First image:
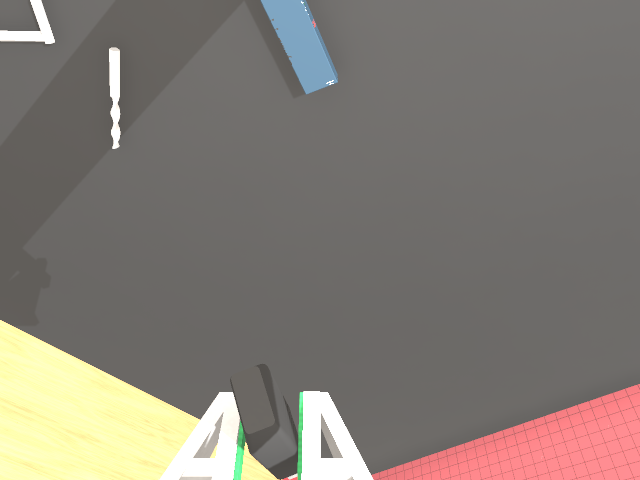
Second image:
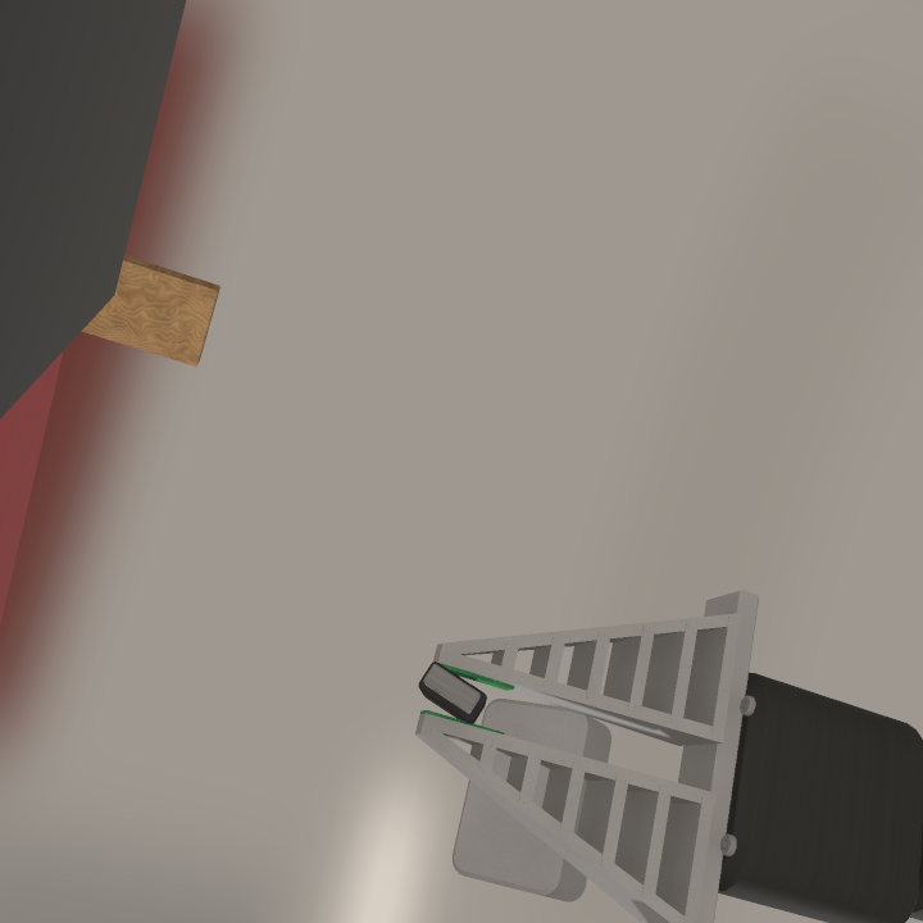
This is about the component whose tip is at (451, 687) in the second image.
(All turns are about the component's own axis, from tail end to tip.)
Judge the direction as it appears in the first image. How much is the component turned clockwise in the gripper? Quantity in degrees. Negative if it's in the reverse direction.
-20
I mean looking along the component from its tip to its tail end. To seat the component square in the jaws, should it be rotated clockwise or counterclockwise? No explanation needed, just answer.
counterclockwise
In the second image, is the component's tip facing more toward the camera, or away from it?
toward
